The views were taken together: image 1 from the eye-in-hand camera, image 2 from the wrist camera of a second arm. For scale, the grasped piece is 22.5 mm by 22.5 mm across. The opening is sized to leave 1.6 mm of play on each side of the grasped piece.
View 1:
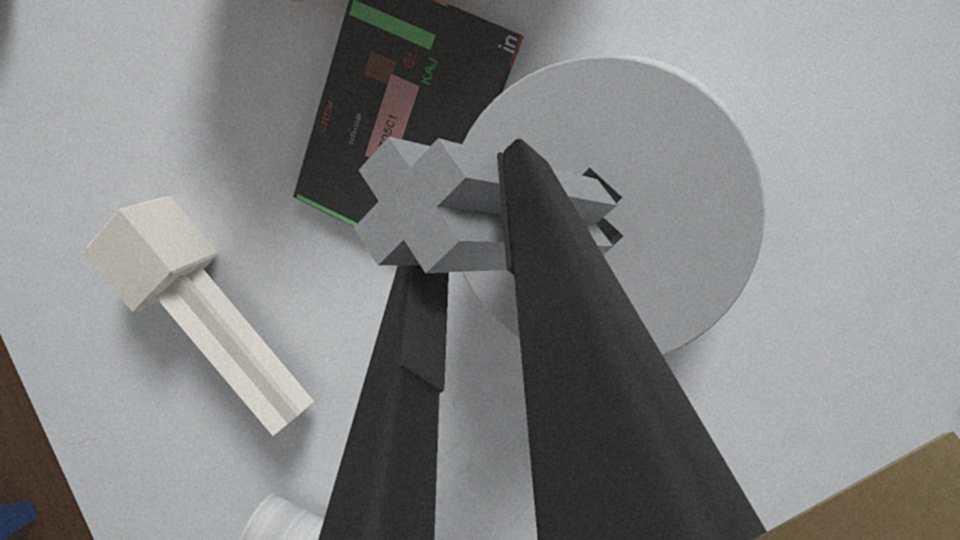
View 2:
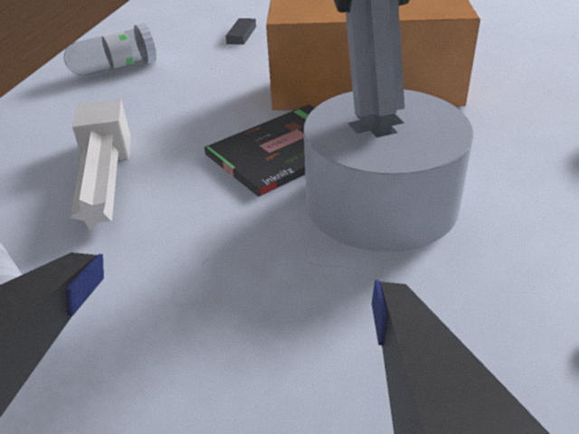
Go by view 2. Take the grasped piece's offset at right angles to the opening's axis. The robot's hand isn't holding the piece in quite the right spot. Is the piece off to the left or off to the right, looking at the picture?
It's off to the right.

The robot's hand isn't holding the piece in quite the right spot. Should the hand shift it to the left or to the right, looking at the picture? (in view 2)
It should shift it to the left.

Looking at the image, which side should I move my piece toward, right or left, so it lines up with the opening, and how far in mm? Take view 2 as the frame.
Left, 2 mm

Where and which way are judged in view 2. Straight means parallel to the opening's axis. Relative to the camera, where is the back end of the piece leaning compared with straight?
Away from the camera

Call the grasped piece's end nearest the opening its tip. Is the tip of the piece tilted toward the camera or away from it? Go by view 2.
toward

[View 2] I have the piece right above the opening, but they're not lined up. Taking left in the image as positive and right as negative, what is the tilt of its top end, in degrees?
7.9°
